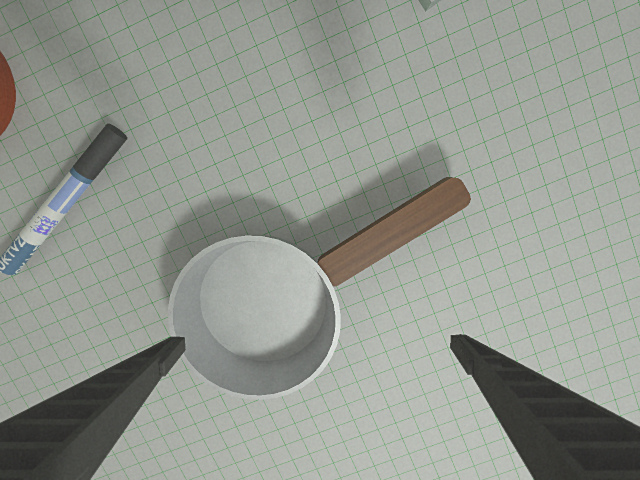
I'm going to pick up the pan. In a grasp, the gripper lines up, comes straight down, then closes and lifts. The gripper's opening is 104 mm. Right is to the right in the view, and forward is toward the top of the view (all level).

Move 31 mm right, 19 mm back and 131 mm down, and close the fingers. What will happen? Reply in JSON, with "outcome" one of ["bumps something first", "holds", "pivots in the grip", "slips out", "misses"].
{"outcome": "pivots in the grip"}

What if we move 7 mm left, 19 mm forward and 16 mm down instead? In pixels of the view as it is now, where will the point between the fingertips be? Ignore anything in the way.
(300, 284)

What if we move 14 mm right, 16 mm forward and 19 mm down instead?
(349, 288)

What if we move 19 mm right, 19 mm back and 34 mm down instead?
(357, 348)

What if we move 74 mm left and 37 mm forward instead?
(121, 249)

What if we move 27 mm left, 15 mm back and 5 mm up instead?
(247, 381)

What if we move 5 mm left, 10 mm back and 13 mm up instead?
(302, 383)
